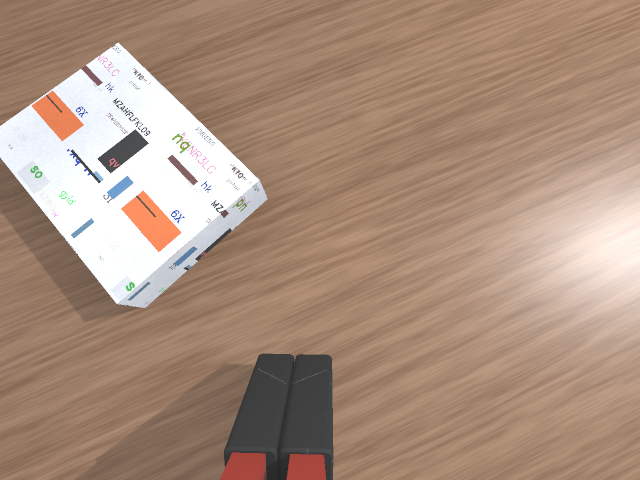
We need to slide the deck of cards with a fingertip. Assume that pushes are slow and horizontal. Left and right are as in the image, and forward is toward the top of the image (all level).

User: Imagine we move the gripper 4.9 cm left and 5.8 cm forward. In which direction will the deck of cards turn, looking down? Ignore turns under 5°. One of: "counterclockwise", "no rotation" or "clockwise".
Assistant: no rotation

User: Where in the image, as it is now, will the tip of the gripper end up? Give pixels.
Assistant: [163, 207]

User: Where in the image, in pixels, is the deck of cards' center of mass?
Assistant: [131, 169]

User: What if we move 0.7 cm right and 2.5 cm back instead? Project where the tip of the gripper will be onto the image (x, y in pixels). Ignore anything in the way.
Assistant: [317, 475]

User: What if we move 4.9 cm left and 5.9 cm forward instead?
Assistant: [161, 205]

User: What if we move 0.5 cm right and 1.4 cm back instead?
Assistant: [312, 430]
